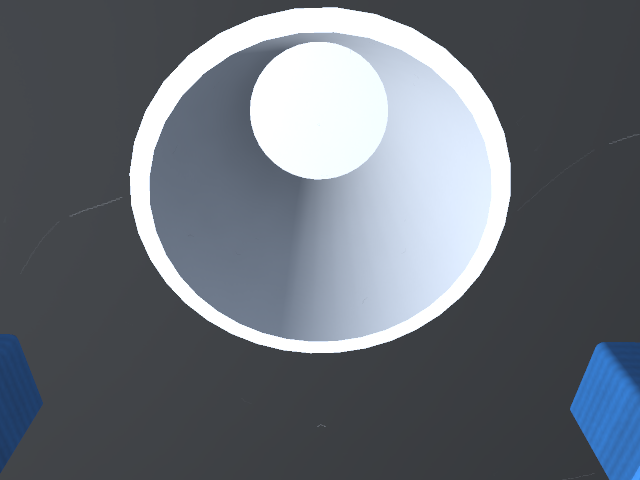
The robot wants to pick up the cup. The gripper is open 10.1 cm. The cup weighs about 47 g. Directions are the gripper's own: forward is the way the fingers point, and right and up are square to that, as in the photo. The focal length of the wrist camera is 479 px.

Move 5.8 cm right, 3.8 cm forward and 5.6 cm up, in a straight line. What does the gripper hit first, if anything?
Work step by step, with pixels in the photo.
Path of the gripper's tip: [309, 373] to [614, 22]
Height above the table: 8.8 cm to 4.9 cm
After 4.0 cm, a finger hits the cup at [134, 161].
Answer: The cup

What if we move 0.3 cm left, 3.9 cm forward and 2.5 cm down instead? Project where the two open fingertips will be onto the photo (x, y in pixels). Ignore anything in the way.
[120, 331] and [478, 336]

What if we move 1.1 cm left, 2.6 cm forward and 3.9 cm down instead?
[81, 403] and [452, 407]
